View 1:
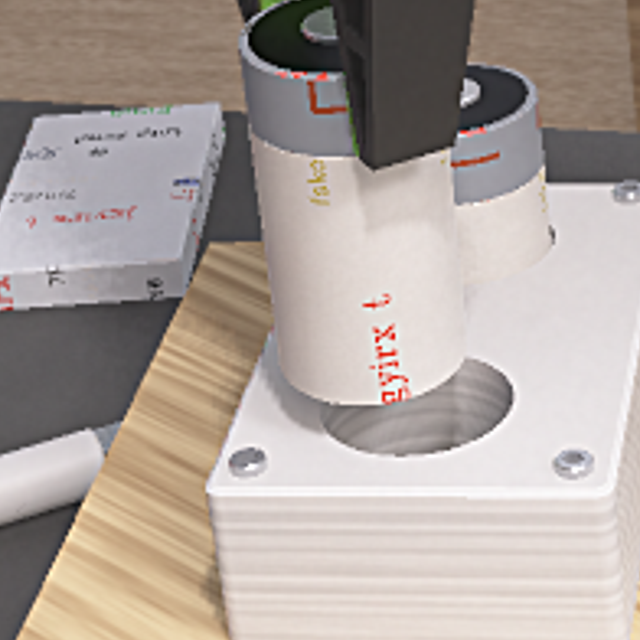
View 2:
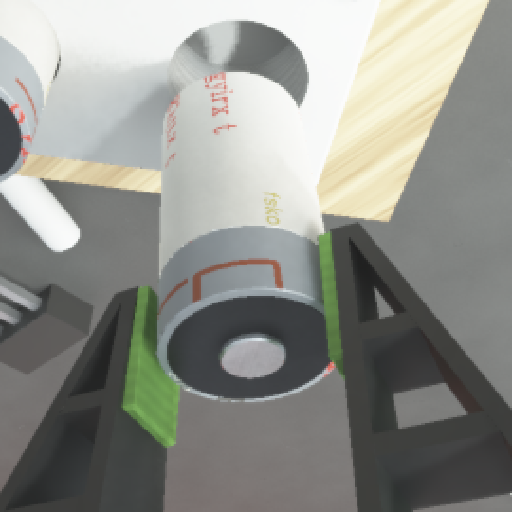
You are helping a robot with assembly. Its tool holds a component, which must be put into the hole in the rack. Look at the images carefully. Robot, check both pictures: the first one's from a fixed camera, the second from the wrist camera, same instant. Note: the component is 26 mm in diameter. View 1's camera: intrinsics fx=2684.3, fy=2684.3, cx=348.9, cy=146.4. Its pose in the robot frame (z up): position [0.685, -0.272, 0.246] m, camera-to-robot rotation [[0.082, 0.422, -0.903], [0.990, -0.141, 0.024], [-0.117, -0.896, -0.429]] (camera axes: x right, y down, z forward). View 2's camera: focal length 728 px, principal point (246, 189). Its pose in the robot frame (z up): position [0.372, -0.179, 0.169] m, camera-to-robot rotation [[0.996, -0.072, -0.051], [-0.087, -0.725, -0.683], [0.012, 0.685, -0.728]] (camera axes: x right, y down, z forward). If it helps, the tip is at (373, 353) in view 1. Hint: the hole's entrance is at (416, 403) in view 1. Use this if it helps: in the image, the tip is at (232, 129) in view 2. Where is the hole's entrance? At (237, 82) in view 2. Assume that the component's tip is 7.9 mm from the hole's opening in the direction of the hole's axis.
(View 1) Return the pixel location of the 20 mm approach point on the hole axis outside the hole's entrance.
(401, 277)

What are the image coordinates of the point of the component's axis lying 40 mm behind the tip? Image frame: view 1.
(345, 98)

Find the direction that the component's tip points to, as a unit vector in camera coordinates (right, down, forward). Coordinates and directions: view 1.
[0.10, 0.87, 0.48]

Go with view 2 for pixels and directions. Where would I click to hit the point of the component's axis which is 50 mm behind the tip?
(252, 351)

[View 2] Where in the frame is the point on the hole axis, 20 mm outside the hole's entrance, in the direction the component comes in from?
(238, 150)

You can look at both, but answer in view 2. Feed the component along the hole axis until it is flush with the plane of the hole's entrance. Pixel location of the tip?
(232, 104)

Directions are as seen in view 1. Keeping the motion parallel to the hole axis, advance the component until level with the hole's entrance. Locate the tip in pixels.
(379, 402)

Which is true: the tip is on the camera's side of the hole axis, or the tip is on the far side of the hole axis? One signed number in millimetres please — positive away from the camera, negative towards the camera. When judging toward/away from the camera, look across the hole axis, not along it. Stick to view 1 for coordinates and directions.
1

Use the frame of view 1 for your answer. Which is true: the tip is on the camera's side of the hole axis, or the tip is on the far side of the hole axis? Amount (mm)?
far side, 1 mm

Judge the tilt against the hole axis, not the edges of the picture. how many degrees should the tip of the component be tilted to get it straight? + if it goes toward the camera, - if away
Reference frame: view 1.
+3°

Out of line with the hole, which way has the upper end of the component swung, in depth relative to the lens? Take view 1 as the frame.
Toward the lens

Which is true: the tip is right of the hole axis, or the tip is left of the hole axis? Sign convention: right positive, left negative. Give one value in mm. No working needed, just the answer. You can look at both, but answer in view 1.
-5

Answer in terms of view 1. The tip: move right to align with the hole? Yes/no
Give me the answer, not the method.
yes

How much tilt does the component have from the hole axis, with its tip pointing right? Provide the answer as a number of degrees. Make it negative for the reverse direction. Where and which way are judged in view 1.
-1

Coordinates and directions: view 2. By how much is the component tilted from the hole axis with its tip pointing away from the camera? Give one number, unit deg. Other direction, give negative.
1
